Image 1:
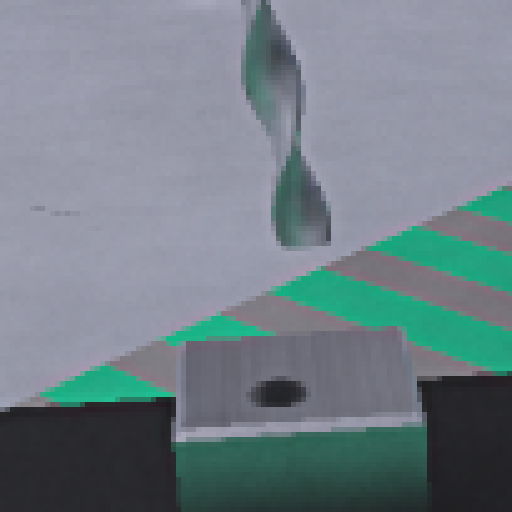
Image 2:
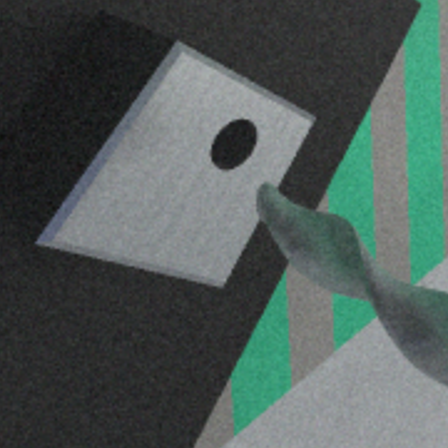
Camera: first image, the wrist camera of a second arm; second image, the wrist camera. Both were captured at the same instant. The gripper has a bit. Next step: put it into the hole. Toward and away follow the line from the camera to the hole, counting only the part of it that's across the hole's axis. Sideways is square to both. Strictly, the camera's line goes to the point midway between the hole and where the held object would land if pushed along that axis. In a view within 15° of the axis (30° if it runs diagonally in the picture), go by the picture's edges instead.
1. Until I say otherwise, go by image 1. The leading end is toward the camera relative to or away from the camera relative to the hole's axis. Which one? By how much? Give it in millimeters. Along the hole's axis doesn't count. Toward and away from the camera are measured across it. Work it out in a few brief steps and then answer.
Image 1: leading end at (306, 243), hole at (278, 393)
Image 2: leading end at (268, 203), hole at (234, 144)
Let g be the gap along the axis, d the offset away from image 1's camera, and s the offset to the right in image 1
s ≈ 5.0 mm
In image 1 it looks 19.0 mm out along the axis: 0.89 g + 0.45 d - 0.01 s = 19.0
In image 2 it looks 4.3 mm across the axis (down is positive): 1.0 d + 0.04 s = 4.3
Solving: g = 19.3 mm, d = 4.1 mm
So: away, 4.1 mm

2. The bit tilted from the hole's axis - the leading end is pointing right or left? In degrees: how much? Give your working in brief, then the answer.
Leading end at (306, 243)
20 mm back along its center line: (275, 95)
If it were straight, that would be at (296, 96)
The difference has a component of 21.7 px left
At about 7.94 px/mm, that's 21.7 / 7.94 = 2.7 mm
Its back end leans asin(2.7 / 20) = 8° that way, so its leading end points right
So: right, 8 degrees

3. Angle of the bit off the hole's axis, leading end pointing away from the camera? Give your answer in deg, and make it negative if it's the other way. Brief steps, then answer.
Leading end at (306, 243)
20 mm back along its center line: (275, 95)
If it were straight, that would be at (296, 96)
The difference has a component of 4.1 px away from the camera
At about 2.4 px/mm, that's 4.1 / 2.4 = 1.7 mm
Its back end leans asin(1.7 / 20) = 5° that way, so its leading end points toward the camera
So: -5

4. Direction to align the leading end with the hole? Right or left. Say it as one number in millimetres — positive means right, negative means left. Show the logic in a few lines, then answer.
Leading end at (306, 243), hole at (278, 393)
Gap along the axis ≈ 19.3 mm
Pushed straight in, it lands at (314, 377)
Its miss has a component of 37.6 px right
Scale that way ≈ 7.56 px/mm
Offset = 37.6 / 7.56 = 5.0 mm
So: -5.0
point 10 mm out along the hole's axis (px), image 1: (273, 324)
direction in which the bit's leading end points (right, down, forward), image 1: [0.21, 0.94, 0.28]
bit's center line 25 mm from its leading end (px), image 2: (404, 306)
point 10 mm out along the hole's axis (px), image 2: (271, 163)
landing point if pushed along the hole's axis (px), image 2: (194, 159)
